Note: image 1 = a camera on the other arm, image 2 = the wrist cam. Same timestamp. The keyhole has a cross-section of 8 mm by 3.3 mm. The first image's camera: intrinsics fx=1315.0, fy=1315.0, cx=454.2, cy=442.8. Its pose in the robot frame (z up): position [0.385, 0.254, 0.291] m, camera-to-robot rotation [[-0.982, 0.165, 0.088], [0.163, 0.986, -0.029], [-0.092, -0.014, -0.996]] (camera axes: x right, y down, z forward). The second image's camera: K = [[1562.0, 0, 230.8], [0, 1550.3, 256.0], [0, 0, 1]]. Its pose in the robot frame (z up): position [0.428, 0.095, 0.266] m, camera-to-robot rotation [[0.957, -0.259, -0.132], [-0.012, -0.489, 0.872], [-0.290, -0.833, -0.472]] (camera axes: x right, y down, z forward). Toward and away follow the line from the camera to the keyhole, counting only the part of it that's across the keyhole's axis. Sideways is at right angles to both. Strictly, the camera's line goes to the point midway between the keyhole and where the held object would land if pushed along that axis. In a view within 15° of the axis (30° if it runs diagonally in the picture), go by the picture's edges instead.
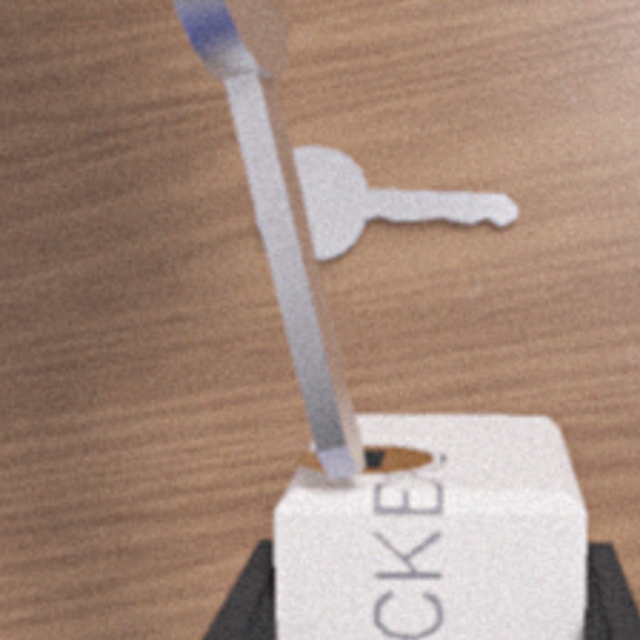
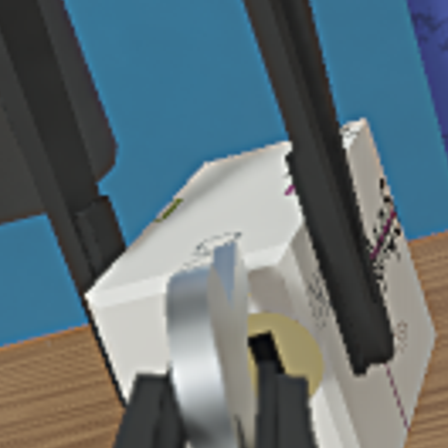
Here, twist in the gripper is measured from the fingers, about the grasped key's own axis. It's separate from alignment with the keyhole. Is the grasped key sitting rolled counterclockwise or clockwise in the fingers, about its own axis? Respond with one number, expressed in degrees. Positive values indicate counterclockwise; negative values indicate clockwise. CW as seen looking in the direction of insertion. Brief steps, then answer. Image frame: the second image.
Across its tip, its midline runs from [222, 269] to [244, 263]
Square in the fingers, that would run from [222, 266] to [245, 266]
So it's rolled about 15° counterclockwise
Final answer: +15

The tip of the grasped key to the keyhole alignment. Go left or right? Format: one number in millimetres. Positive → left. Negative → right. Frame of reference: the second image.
-9.5

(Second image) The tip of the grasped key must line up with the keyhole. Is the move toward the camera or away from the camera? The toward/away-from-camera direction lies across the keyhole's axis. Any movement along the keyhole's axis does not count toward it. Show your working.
The second image: tip at [233, 266], keyhole at [268, 363]
The first image: tip at [347, 473], keyhole at [366, 459]
Let g be the gap along the axis, d the offset away from the second image's camera, and s the offset to the right in the second image
s ≈ -9.5 mm
In the second image it looks -8.1 mm out along the axis: 0.44 g + 0.9 d + 0.05 s = -8.1
In the first image it looks -1.2 mm out along the axis: 0.97 g + 0.14 d + 0.18 s = -1.2
Solving: g = 1.9 mm, d = -9.4 mm
Final answer: Away

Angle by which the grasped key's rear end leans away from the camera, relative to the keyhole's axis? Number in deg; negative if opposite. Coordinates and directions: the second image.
-9

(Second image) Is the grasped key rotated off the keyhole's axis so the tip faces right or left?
Left

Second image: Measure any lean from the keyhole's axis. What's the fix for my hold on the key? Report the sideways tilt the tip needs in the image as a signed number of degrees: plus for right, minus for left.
9°
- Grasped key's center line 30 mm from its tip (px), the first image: [262, 122]
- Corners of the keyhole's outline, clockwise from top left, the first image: [352, 449], [386, 450], [381, 468], [345, 468]
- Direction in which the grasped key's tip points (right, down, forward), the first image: [0.21, 0.96, 0.20]
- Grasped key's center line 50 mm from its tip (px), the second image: [222, 428]
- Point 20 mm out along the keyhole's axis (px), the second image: [230, 435]
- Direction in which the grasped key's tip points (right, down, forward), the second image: [0.02, -0.27, 0.96]
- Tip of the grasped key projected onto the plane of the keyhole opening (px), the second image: [237, 261]
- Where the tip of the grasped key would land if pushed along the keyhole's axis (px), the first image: [347, 493]
